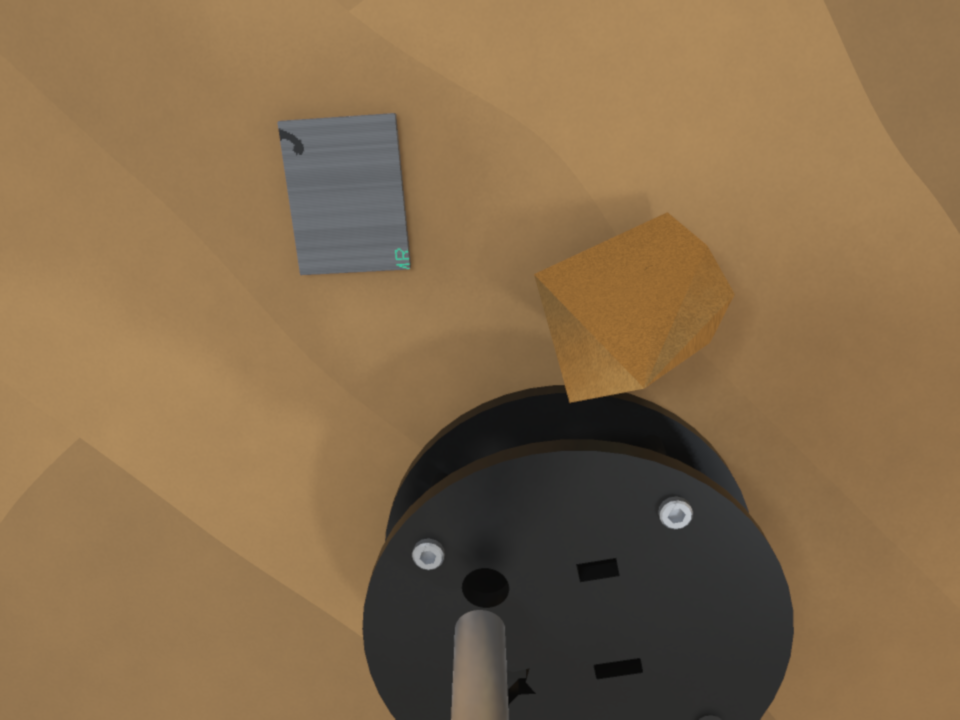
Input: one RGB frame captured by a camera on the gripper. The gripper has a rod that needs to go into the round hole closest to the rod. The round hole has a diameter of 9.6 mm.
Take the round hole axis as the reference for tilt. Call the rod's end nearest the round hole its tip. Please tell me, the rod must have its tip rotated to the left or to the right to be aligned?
To the right.

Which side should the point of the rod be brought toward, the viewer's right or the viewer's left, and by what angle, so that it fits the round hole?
The viewer's right, 3°

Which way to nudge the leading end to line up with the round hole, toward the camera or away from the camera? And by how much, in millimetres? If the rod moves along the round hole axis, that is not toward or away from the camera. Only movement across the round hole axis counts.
Toward, 0.3 mm

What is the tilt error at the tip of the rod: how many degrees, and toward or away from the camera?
3° toward the camera
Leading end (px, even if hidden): [480, 626]
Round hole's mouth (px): [485, 588]
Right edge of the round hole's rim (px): [509, 590]
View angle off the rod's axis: 43 degrees
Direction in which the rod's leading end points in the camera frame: [0.00, -0.40, 0.92]
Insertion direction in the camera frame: [0.05, -0.34, 0.94]
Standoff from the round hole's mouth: 11.1 mm
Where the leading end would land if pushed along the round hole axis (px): [482, 589]
